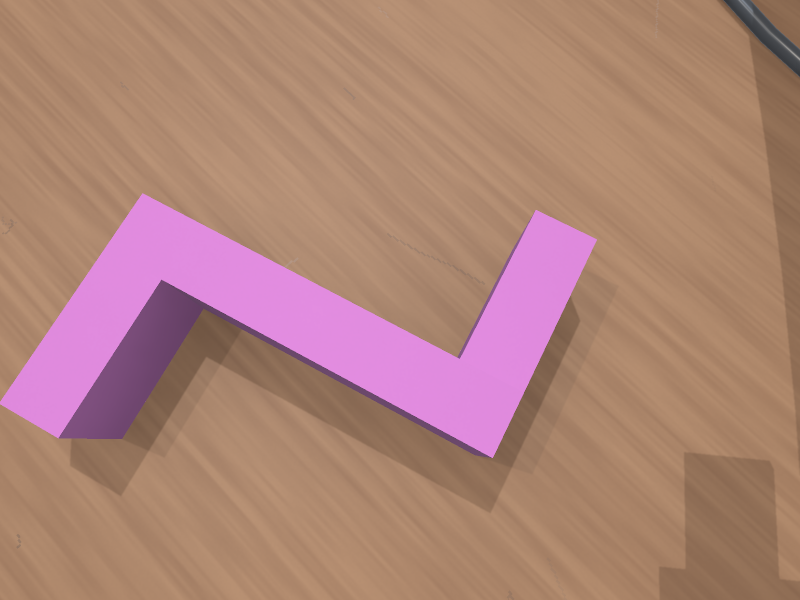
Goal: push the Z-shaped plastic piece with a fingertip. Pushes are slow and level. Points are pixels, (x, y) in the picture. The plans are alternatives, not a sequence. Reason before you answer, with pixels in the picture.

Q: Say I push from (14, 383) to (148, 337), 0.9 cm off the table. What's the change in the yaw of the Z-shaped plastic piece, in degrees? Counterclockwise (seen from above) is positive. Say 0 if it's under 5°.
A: Center of mass: (317, 330)
Looking along the push, its line passes 1.7 cm left of the center of mass.
The fingertip meets that side 48° from head-on, so it slides along it, and the force ends up near the center of mass.
Answer: 0

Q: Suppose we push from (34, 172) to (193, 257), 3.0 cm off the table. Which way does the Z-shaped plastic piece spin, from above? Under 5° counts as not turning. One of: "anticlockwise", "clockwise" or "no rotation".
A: Center of mass: (317, 330)
Looking along the push, its line passes 0.1 cm left of the center of mass.
That leaves almost no lever to turn it.
Answer: no rotation
